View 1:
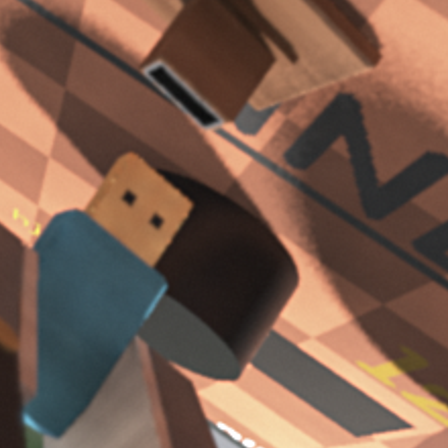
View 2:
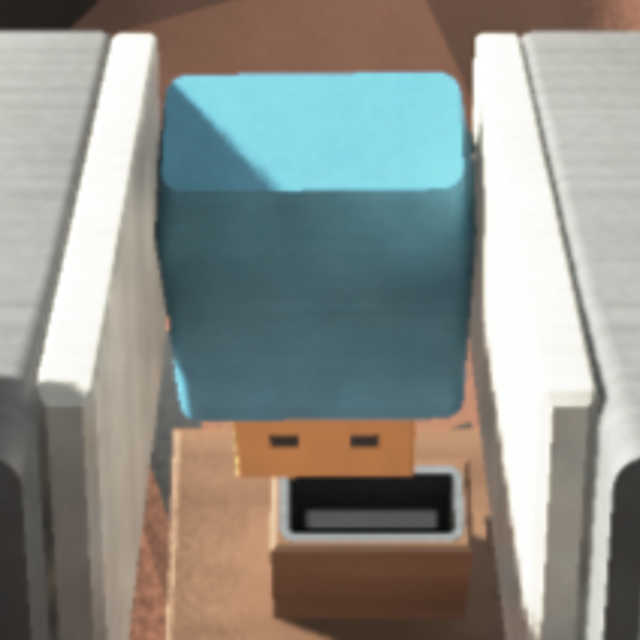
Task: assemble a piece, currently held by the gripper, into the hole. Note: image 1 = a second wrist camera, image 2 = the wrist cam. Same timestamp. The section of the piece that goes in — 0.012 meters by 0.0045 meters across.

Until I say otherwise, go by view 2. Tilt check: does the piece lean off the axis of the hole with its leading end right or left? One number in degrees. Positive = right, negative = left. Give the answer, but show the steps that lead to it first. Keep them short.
Leading end at [326, 447]
30 mm back along its center line: [316, 217]
If it were straight, that would be at [327, 211]
The difference has a component of 11.6 px left
At about 17.52 px/mm, that's 11.6 / 17.52 = 0.7 mm
Its rear end leans asin(0.7 / 30) = 1° that way, so its leading end points right
Answer: 1
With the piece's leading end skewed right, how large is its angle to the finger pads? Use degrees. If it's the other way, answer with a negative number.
1
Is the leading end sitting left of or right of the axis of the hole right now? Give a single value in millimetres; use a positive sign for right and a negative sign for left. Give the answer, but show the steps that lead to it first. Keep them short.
Leading end at [326, 447], hole at [371, 502]
Gap along the axis ≈ 13.8 mm
Pushed straight in, it lands at [325, 531]
Its miss has a component of 45.0 px left
Scale that way ≈ 13.57 px/mm
Offset = 45.0 / 13.57 = 3.3 mm
Answer: -3.3
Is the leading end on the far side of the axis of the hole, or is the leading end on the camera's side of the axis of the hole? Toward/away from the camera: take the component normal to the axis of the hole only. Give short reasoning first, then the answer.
View 2: leading end at [326, 447], hole at [371, 502]
View 1: leading end at [156, 180], hole at [183, 96]
Let g be the gap along the axis, d the offset away from view 2's camera, and s the offset to the right in view 2
s ≈ -3.3 mm
In view 2 it looks 3.5 mm out along the axis: 0.42 g + 0.91 d + 0.02 s = 3.5
In view 1 it looks 11.6 mm out along the axis: 0.89 g + 0.44 d - 0.14 s = 11.6
Solving: g = 13.7 mm, d = -2.4 mm
Answer: Camera's side
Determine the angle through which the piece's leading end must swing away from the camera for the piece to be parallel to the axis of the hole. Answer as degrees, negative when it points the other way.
-1
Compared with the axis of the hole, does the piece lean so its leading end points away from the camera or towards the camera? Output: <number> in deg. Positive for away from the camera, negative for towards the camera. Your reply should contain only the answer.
1
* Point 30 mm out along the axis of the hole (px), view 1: [69, 254]
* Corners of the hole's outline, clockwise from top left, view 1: [146, 72], [161, 64], [221, 120], [204, 127]
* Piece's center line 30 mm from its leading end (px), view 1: [42, 351]
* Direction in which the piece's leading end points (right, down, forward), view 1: [0.55, -0.81, 0.22]
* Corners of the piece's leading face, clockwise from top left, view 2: [238, 418], [413, 416], [414, 477], [237, 479]
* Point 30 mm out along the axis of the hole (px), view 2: [380, 298]
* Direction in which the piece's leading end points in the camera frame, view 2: [0.02, 0.57, 0.82]
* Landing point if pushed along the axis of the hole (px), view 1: [207, 108]
